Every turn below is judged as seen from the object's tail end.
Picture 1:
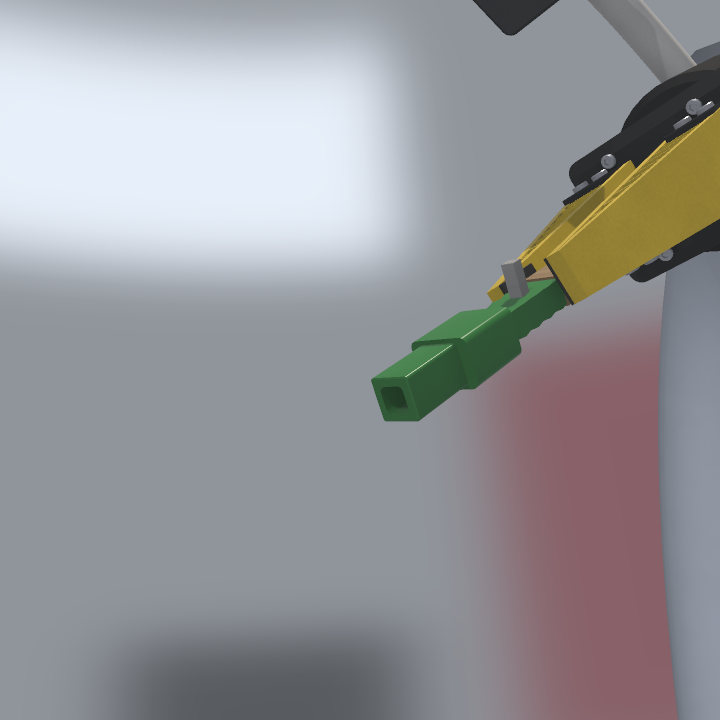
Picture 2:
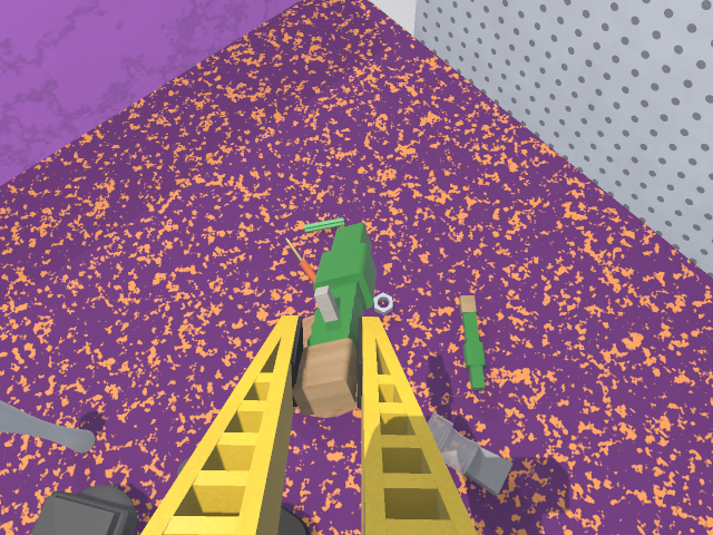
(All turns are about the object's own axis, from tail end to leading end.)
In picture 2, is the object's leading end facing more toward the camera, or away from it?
away

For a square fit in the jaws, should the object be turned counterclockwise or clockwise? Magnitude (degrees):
clockwise, 19°
